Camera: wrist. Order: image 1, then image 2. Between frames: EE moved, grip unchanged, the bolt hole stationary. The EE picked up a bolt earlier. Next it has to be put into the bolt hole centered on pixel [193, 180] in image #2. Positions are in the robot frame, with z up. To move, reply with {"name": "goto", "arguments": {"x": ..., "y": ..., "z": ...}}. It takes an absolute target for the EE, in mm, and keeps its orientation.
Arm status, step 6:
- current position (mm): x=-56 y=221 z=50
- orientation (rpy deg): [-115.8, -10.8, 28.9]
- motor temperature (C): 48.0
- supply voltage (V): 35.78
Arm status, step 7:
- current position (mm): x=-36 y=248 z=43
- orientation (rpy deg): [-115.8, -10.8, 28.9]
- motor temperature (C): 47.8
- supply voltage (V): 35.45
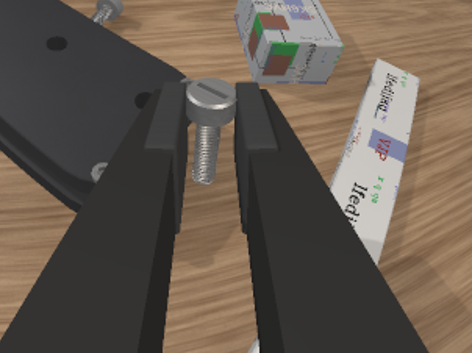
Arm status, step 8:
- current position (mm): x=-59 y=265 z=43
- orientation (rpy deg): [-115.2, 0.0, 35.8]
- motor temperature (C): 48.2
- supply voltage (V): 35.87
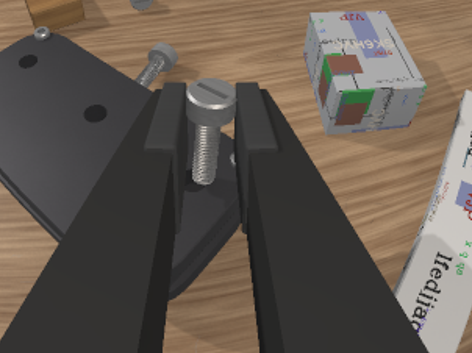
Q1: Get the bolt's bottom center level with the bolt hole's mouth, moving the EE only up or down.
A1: {"name": "goto", "arguments": {"x": -59, "y": 265, "z": 40}}
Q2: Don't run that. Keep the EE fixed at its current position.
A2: {"name": "goto", "arguments": {"x": -59, "y": 265, "z": 43}}
